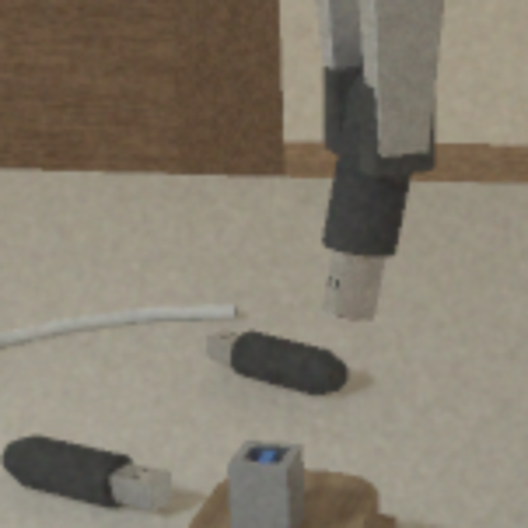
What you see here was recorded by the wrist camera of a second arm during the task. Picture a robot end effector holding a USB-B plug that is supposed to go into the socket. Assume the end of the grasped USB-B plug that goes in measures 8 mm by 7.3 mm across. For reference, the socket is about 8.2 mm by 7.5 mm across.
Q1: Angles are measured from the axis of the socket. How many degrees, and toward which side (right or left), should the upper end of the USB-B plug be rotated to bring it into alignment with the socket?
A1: 11° to the left
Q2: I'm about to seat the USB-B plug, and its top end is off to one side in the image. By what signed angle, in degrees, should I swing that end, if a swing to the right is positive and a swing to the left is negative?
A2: -11°
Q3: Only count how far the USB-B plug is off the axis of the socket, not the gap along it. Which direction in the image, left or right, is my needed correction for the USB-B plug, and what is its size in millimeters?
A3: Left, 15.5 mm
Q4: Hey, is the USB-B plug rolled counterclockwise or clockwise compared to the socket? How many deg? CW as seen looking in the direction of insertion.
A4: Can't tell exactly from this view: somewhere between 12 degrees counterclockwise and 49 degrees counterclockwise. A closer look or another angle would help.
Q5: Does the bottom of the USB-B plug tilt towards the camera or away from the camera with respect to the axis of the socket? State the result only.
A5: Towards
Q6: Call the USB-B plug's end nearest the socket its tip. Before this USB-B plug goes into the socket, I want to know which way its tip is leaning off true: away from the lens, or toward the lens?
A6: Toward the lens
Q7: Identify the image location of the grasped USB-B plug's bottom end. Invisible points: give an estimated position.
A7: [346, 315]
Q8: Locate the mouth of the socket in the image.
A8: [265, 454]
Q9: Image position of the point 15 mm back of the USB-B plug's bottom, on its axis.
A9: [361, 234]
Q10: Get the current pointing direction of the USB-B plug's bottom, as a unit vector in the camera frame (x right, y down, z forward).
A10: [-0.11, 0.95, 0.28]
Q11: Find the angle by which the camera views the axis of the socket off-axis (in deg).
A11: 67
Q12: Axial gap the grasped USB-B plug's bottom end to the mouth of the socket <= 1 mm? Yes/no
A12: No
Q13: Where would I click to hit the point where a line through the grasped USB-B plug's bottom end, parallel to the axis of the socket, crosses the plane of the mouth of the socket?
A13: [348, 452]
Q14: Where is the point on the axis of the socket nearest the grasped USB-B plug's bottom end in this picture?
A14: [260, 319]
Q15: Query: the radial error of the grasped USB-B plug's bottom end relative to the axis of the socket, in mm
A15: 15.5
